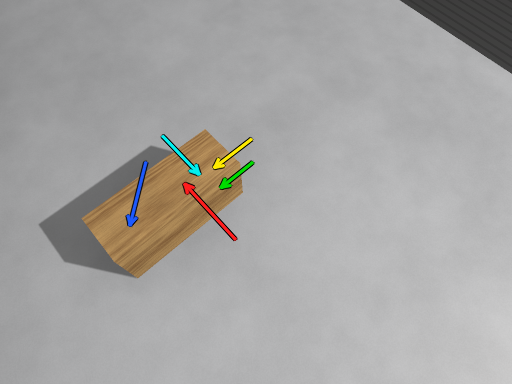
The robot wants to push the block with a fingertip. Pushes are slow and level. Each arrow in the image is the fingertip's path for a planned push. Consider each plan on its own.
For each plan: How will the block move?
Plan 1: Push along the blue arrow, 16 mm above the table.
It slides, and turns counterclockwise by about 20° (seen from above).
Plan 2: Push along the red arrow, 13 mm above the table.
It slides, and turns counterclockwise by about 40° (seen from above).
